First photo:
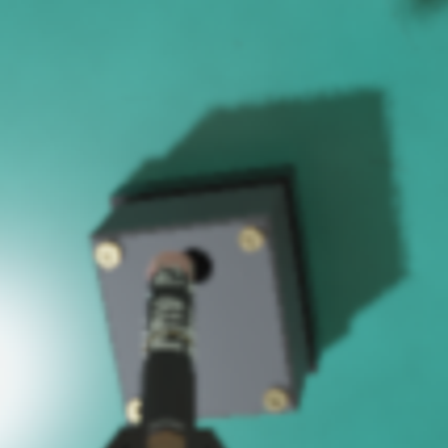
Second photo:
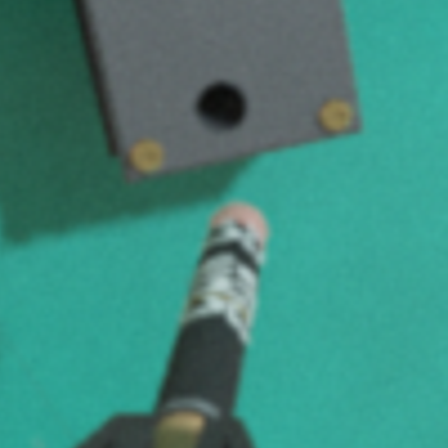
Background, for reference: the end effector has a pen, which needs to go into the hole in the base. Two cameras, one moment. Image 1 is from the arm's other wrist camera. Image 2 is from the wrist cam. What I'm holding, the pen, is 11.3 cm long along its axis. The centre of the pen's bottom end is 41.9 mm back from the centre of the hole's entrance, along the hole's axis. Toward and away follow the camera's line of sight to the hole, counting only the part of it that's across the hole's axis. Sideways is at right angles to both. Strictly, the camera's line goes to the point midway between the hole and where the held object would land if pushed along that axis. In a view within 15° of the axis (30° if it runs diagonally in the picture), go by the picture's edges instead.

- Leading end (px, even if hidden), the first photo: (171, 269)
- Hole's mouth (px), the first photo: (194, 266)
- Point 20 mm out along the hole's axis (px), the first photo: (179, 290)
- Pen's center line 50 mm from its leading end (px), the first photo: (168, 356)
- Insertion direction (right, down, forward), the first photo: [0.23, -0.40, 0.89]
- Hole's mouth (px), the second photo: (221, 107)
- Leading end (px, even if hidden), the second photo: (237, 230)
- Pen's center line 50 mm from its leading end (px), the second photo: (214, 328)
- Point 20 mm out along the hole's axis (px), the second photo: (233, 129)
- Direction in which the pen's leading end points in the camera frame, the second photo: [0.01, -0.32, 0.95]
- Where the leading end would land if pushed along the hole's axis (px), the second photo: (211, 170)
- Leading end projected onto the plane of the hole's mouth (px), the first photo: (202, 220)
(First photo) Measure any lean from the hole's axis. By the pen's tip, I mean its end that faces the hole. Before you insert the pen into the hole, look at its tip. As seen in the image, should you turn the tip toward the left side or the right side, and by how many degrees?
The right side, 10 degrees
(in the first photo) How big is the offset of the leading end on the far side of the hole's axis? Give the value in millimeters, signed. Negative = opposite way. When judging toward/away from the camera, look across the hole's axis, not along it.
-12.2
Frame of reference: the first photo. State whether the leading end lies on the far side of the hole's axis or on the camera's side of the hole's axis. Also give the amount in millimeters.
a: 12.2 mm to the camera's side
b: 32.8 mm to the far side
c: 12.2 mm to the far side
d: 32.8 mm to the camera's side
a
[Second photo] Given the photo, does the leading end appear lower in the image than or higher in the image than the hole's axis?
Lower
